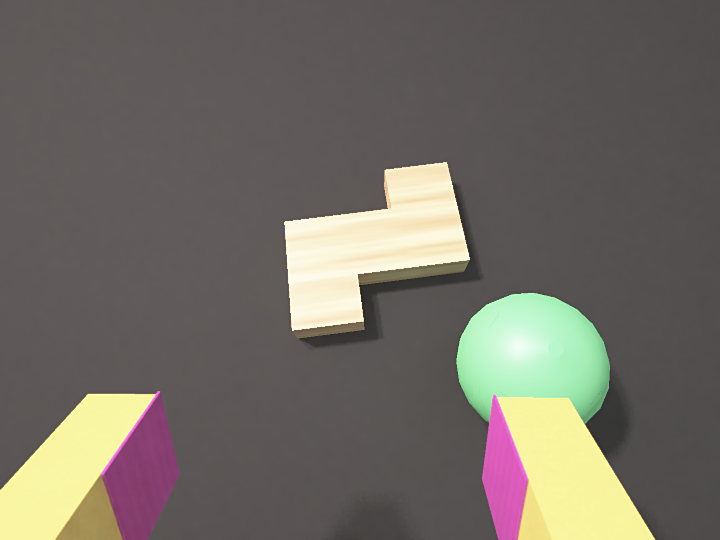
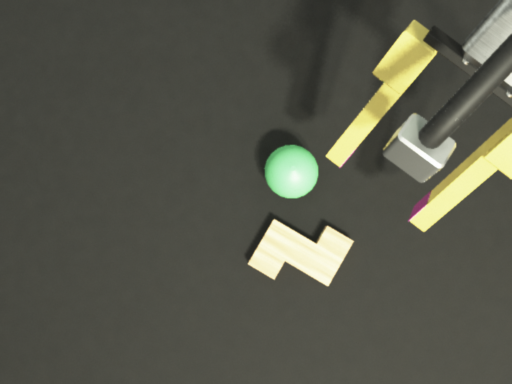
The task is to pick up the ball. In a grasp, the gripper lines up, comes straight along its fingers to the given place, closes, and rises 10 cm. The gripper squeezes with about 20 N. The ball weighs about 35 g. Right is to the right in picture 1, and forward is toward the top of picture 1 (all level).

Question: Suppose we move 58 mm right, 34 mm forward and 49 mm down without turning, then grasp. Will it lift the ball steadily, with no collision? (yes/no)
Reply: yes

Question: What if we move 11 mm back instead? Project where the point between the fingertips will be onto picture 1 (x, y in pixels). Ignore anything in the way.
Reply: (326, 496)

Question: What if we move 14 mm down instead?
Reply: (332, 438)
